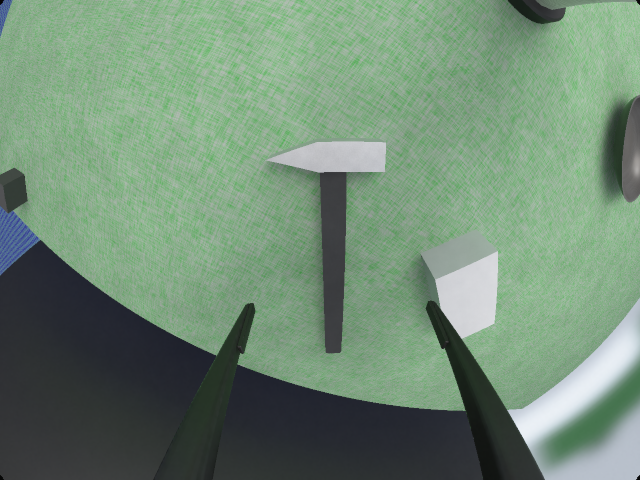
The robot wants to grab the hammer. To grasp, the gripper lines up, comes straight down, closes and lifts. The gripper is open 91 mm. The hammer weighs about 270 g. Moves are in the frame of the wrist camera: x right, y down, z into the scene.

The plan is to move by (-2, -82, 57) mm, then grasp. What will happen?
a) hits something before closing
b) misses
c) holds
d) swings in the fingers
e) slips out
c

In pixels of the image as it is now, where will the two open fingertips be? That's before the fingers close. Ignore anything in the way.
(272, 177) and (393, 178)

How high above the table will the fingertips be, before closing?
10 mm
